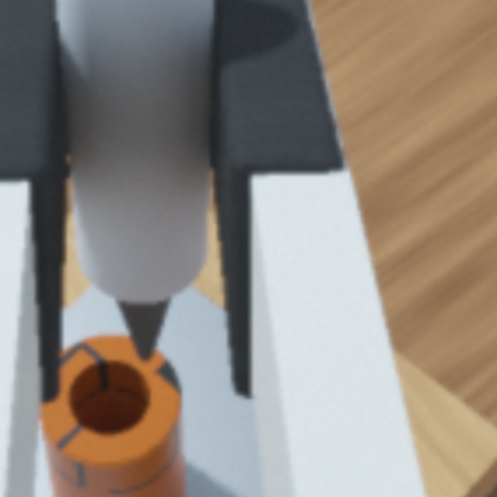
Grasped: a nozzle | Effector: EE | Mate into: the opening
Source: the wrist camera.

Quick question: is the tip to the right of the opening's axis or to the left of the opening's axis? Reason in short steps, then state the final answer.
Tip at [145, 354], opening at [109, 397]
Gap along the axis ≈ 10.7 mm
Pushed straight in, it lands at [148, 399]
Its miss has a component of 38.9 px to the right
Scale that way ≈ 8.78 px/mm
Offset = 38.9 / 8.78 = 4.4 mm
Answer: Right

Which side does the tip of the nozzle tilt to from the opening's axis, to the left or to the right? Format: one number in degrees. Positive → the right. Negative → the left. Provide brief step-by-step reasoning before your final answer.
Tip at [145, 354]
50 mm back along its center line: [137, 71]
If it were straight, that would be at [125, 85]
The difference has a component of 12.9 px to the right
At about 11.25 px/mm, that's 12.9 / 11.25 = 1.1 mm
Its tail end leans asin(1.1 / 50) = 1° that way, so its tip points to the left
Answer: -1

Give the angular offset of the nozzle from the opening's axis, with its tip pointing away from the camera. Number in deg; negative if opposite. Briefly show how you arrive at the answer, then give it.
Tip at [145, 354]
50 mm back along its center line: [137, 71]
If it were straight, that would be at [125, 85]
The difference has a component of 12.8 px further from the camera
At about 9.08 px/mm, that's 12.8 / 9.08 = 1.4 mm
Its tail end leans asin(1.4 / 50) = 2° that way, so its tip points nearer to the camera
Answer: -2
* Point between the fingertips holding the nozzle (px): [137, 75]
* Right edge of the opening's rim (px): [150, 393]
